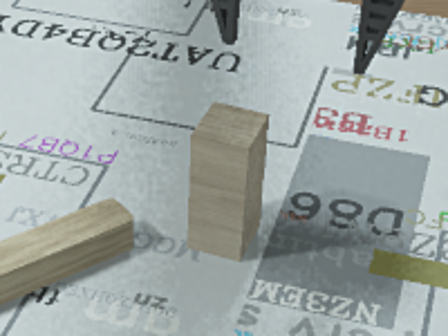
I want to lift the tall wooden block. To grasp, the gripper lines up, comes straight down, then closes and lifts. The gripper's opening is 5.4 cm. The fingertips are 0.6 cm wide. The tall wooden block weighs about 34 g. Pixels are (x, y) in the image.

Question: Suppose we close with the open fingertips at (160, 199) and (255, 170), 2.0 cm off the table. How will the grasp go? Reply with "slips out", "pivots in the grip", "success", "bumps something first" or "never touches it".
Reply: slips out
